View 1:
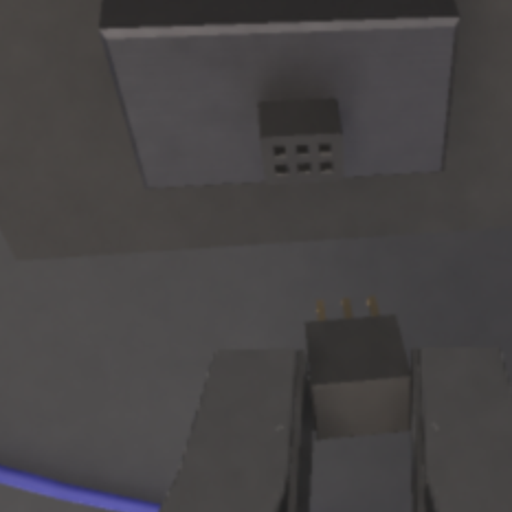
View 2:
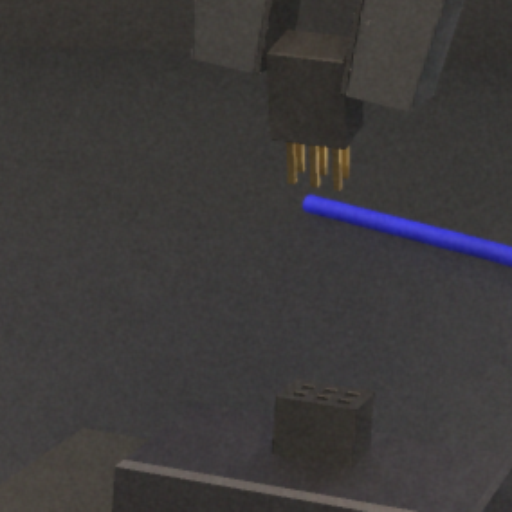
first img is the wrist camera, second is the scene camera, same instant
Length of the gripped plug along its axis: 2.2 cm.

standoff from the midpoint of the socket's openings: 0.0318 m
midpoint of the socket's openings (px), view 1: (303, 159)
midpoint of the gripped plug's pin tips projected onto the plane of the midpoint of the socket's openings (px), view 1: (326, 159)
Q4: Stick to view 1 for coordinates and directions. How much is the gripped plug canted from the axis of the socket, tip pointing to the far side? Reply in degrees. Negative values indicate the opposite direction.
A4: 19
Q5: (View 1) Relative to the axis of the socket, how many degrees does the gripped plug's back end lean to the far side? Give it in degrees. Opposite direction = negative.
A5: -19
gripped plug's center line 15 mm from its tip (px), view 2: (315, 88)
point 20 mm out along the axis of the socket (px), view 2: (335, 261)
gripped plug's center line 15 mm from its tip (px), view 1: (357, 375)
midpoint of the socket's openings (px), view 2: (325, 393)
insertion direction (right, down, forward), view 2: [-0.08, 0.99, 0.10]
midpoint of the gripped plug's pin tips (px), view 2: (319, 179)
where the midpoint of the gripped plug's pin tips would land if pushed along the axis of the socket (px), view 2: (303, 389)
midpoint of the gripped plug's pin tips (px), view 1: (346, 312)
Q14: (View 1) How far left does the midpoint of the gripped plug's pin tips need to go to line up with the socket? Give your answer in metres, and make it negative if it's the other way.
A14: 0.0036
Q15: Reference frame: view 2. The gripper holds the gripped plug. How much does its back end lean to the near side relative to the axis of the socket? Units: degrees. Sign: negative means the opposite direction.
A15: 18
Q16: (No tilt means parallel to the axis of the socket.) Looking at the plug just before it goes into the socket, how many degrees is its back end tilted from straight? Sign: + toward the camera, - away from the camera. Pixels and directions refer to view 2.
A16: +18°
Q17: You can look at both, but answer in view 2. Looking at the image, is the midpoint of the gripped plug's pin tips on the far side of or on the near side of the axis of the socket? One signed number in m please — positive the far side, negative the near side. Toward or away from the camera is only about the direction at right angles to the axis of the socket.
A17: 0.0012
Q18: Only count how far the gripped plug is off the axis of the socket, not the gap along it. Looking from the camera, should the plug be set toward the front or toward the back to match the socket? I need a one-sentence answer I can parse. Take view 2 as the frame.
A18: It should be set toward the front.
